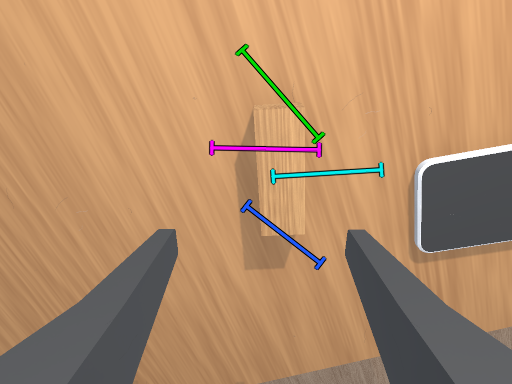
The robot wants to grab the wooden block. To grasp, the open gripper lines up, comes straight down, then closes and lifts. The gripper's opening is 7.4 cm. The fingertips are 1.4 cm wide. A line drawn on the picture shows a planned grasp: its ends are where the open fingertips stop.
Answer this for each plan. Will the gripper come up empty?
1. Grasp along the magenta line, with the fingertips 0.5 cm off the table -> No.
